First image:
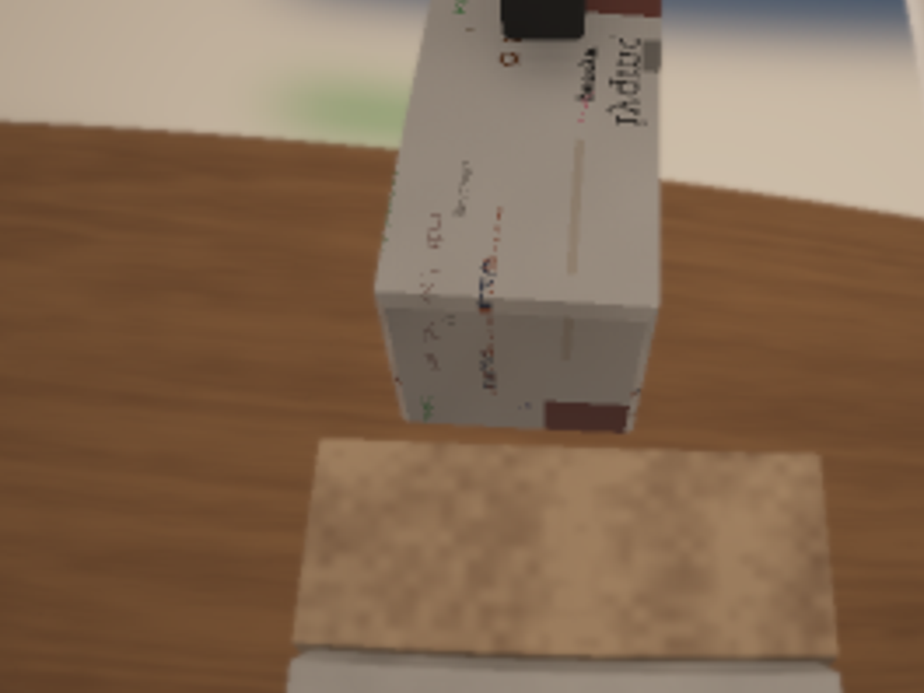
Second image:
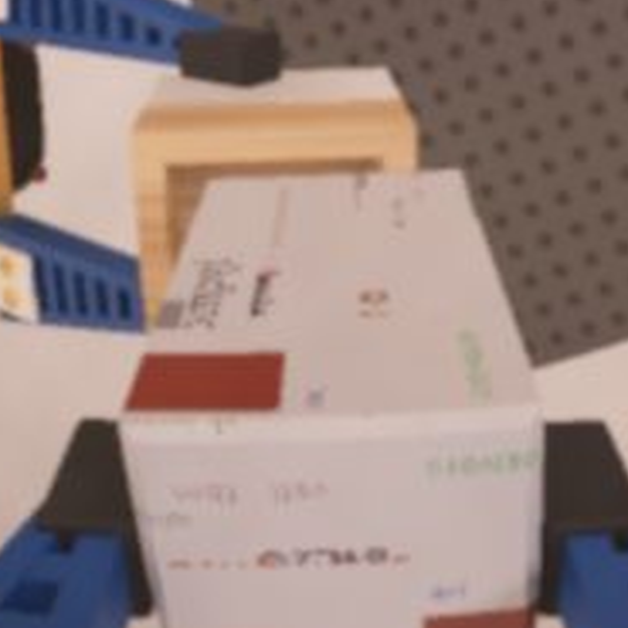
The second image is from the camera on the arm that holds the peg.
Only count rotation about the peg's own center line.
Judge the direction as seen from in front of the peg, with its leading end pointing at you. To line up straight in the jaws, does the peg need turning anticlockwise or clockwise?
Anticlockwise

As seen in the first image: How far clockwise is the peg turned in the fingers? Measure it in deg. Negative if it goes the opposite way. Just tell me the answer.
+3.1

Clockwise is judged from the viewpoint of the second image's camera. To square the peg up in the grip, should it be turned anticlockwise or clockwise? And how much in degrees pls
Clockwise, 3.1°

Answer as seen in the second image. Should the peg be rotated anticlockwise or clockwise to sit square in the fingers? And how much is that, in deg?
Clockwise, 3.1°
